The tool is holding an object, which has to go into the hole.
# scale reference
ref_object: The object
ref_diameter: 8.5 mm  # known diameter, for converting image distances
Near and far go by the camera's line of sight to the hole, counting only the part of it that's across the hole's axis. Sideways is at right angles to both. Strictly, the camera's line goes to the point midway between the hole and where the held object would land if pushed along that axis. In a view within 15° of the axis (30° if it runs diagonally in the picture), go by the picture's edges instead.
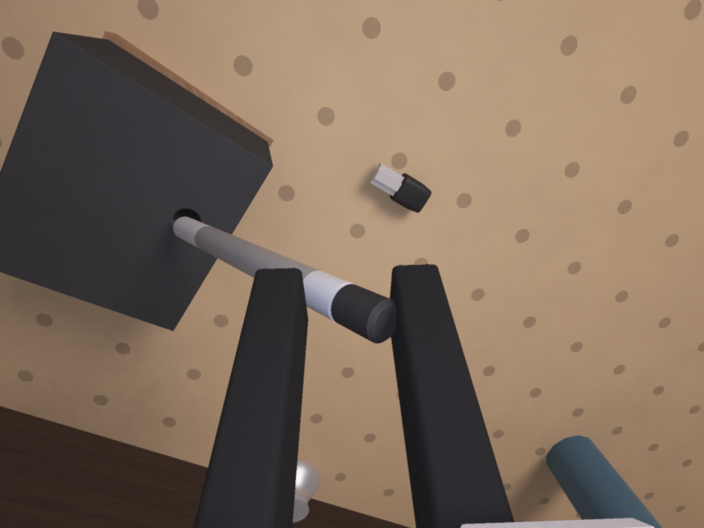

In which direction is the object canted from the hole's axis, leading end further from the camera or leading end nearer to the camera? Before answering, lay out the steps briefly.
Leading end at (172, 222)
50 mm back along its center line: (224, 246)
If it were straight, that would be at (143, 285)
The difference has a component of 53.1 px nearer to the camera
At about 2.92 px/mm, that's 53.1 / 2.92 = 18.2 mm
Its tail end leans asin(18.2 / 50) = 21° that way, so its leading end points further from the camera
=> further
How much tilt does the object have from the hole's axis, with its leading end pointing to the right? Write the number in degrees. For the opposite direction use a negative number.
-19
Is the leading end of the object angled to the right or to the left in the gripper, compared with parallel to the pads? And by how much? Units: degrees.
left, 40°
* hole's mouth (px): (186, 221)
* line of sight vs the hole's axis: 23°
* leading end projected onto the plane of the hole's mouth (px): (173, 221)
